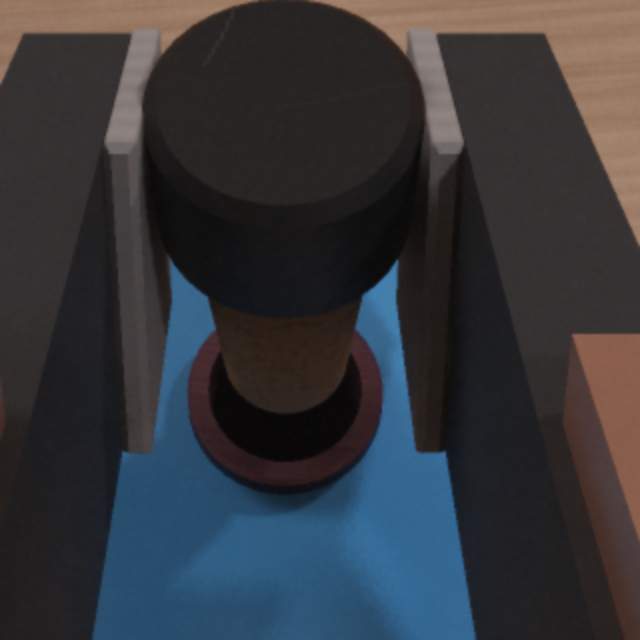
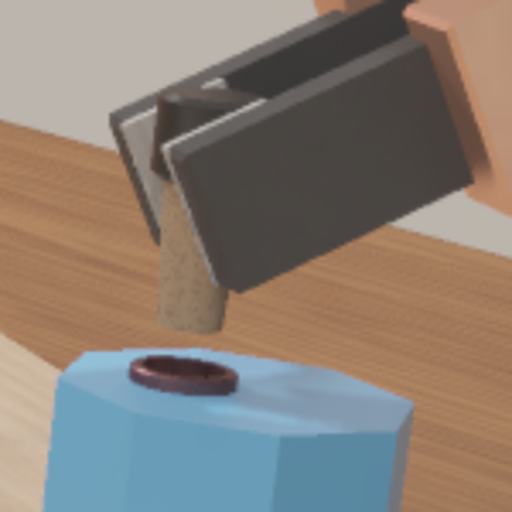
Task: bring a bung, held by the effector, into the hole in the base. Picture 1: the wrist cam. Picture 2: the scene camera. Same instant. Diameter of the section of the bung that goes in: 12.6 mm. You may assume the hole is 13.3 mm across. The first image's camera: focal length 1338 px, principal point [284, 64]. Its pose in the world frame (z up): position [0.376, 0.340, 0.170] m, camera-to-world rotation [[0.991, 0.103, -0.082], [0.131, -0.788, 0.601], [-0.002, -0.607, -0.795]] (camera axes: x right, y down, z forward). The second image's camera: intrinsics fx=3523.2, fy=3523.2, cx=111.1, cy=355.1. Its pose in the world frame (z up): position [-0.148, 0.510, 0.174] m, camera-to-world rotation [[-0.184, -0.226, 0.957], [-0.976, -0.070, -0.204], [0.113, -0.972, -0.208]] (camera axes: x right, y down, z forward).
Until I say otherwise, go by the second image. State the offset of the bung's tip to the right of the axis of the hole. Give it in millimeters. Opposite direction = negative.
0.0

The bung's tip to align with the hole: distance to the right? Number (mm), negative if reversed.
0.0

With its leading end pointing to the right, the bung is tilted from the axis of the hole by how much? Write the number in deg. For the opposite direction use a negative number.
0

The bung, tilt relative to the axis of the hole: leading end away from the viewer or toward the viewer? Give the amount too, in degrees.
0°

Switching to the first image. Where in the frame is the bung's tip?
[285, 354]

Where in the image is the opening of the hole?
[285, 387]

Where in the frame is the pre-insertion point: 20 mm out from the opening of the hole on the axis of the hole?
[284, 276]

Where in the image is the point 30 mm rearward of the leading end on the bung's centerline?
[283, 152]

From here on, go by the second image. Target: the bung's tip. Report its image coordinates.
[189, 326]

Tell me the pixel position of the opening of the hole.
[184, 367]

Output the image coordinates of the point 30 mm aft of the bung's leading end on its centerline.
[211, 134]

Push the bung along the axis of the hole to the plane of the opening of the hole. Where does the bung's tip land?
[184, 367]

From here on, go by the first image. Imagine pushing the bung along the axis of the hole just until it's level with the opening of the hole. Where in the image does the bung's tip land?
[285, 387]
